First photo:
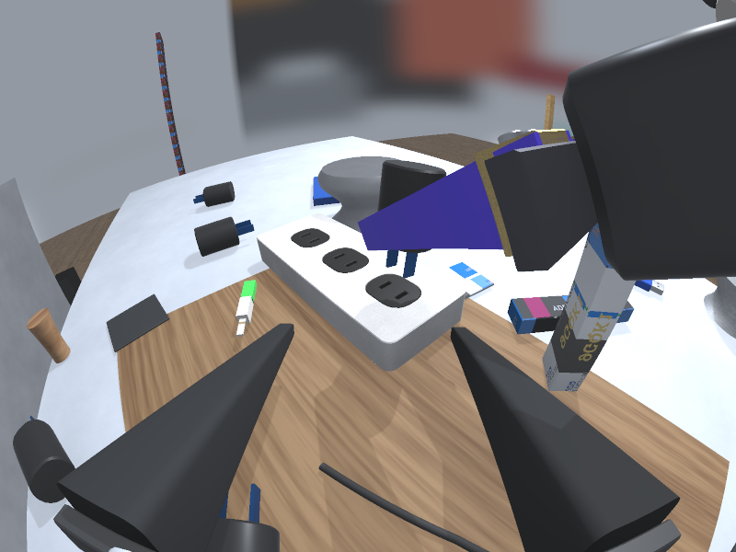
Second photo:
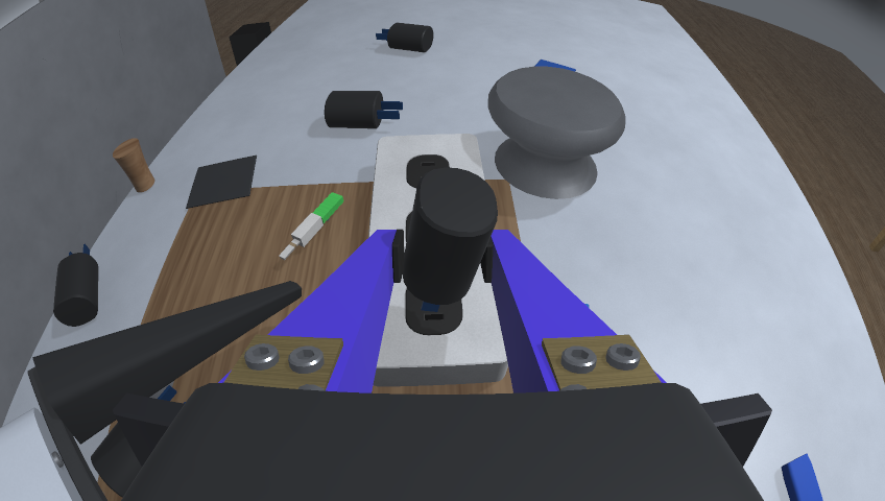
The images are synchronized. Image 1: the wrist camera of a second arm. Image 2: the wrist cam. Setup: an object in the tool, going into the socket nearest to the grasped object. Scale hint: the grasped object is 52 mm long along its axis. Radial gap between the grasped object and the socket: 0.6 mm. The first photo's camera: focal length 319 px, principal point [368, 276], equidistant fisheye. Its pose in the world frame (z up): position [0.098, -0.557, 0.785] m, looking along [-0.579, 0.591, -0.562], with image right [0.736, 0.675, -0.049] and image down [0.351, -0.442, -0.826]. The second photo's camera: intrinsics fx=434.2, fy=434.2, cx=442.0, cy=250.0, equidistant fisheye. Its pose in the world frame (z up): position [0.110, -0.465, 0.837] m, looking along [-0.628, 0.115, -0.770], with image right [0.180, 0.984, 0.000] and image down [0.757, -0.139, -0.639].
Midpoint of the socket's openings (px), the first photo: [393, 289]
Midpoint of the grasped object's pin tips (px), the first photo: [399, 271]
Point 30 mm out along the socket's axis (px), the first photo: [392, 239]
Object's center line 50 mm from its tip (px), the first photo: [413, 170]
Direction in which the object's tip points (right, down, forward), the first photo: [-0.09, 0.88, 0.46]
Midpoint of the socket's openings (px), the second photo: [433, 303]
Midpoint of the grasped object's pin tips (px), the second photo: [429, 296]
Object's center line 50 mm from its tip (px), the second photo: [456, 203]
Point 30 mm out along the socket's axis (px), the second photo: [431, 259]
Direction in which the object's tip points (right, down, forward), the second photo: [-0.18, 0.64, 0.75]
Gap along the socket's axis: 15.3 mm
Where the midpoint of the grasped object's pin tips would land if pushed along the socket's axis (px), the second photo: [430, 316]
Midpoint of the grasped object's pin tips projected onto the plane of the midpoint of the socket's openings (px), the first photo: [399, 296]
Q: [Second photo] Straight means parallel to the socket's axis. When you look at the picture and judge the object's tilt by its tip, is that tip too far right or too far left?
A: The tip is too far left.
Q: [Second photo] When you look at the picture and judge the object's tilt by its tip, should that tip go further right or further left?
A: The tip should go further right.
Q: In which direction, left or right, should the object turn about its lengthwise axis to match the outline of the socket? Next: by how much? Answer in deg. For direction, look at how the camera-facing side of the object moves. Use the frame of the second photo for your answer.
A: Right, 3°
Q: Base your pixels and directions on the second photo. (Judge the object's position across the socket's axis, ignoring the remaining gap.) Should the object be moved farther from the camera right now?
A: Yes
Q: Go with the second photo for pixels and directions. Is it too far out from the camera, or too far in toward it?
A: Too far in toward the camera, 6.3 mm.
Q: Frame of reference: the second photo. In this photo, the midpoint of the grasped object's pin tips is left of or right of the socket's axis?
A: Left
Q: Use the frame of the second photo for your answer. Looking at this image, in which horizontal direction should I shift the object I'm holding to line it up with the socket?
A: To the right.
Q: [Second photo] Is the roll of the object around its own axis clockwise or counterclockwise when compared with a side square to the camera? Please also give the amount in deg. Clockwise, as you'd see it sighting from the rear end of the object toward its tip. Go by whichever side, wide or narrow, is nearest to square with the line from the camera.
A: Counterclockwise, 12°
